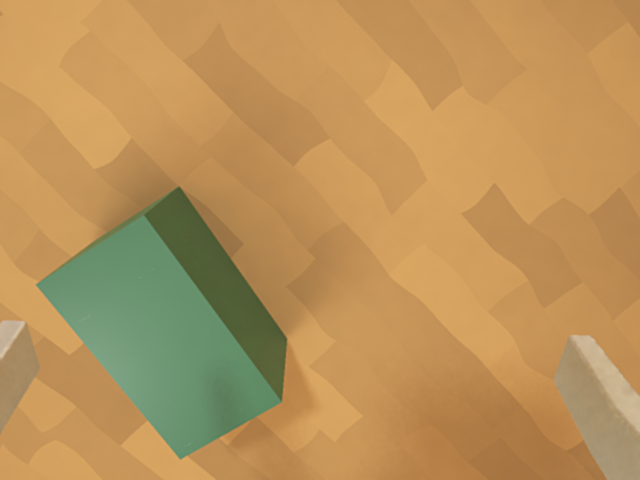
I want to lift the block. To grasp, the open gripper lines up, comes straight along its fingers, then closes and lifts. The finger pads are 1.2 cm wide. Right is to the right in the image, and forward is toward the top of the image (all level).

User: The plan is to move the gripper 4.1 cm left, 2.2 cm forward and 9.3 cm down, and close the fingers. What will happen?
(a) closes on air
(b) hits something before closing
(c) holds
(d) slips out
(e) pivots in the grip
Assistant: a

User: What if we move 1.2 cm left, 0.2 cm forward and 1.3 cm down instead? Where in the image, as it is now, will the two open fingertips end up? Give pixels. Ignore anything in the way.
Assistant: (2, 310) and (478, 323)

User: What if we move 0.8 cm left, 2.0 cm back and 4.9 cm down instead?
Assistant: (99, 330) and (448, 339)

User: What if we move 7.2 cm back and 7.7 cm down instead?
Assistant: (167, 431) and (442, 436)

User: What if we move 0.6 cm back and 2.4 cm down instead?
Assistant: (88, 319) and (511, 330)
